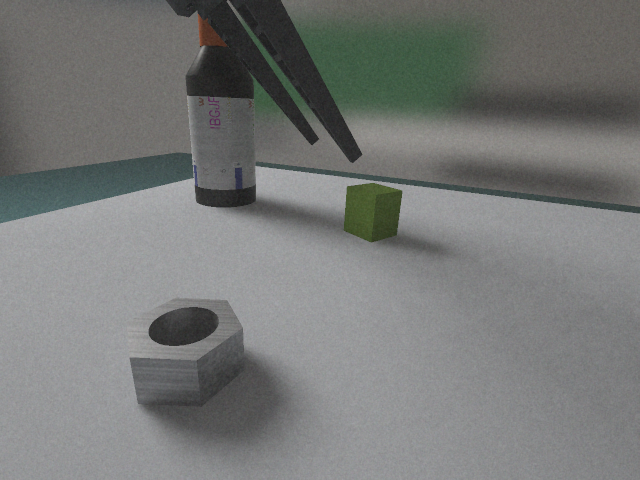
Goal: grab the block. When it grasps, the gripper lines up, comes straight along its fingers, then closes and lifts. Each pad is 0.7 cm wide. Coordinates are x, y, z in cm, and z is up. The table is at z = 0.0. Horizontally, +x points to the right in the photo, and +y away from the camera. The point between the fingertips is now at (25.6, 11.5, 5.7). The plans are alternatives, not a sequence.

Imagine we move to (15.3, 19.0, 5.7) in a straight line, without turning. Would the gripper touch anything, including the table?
Yes

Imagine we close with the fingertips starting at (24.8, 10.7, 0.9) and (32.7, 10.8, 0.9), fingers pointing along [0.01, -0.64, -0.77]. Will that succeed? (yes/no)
yes

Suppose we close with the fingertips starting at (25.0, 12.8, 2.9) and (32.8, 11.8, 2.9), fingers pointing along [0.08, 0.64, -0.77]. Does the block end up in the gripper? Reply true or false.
false

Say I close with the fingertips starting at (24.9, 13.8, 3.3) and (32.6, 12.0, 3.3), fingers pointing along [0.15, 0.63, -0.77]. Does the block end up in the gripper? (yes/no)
no

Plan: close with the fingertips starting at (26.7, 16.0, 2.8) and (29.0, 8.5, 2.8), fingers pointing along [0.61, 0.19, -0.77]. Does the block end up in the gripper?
Yes.
